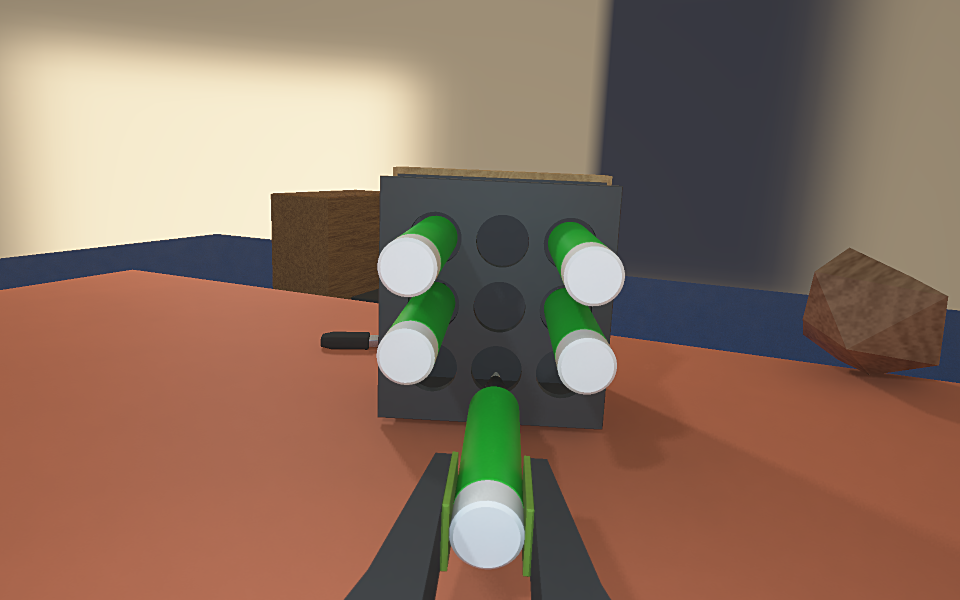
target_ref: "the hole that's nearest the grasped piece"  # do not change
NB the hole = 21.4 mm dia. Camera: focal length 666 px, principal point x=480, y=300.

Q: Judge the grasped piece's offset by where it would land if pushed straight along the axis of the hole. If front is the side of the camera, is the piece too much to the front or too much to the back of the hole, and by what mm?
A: Too much to the front, 0.9 mm.
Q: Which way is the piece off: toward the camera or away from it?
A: Toward the camera, 0.9 mm.
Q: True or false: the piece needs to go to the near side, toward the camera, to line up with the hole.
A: False
